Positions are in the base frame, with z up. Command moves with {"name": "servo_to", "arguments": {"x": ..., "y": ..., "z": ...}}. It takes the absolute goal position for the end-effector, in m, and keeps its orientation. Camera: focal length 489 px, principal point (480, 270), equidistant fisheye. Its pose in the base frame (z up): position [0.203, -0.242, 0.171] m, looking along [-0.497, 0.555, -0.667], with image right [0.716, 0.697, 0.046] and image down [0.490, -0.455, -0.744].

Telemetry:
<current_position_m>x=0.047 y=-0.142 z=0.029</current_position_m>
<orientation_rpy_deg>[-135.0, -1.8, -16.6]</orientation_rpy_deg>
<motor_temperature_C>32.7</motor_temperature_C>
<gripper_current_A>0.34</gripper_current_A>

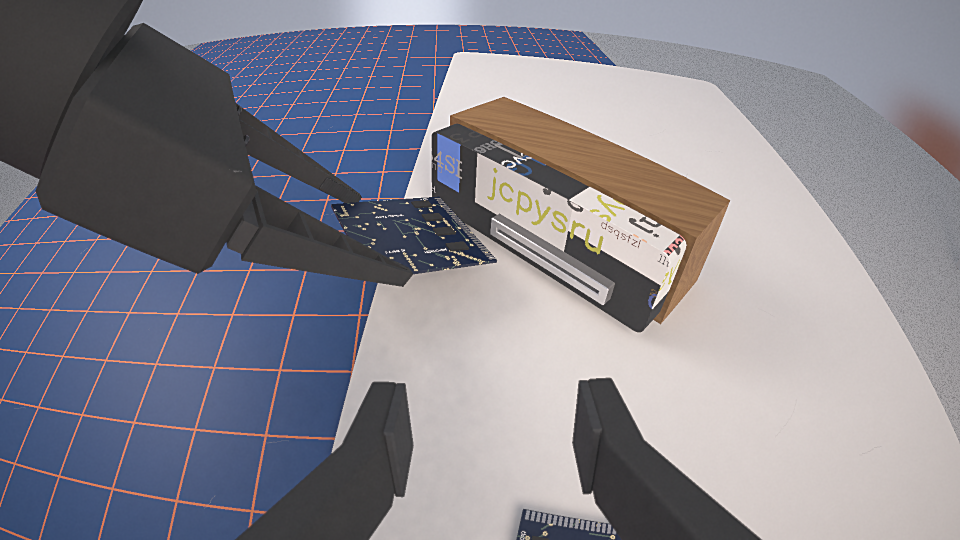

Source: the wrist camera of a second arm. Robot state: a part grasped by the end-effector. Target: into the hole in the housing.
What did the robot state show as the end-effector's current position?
x=0.047 y=-0.142 z=0.029
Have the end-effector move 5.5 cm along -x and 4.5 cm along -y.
{"name": "servo_to", "arguments": {"x": -0.008, "y": -0.187, "z": 0.029}}
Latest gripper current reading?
0.34 A
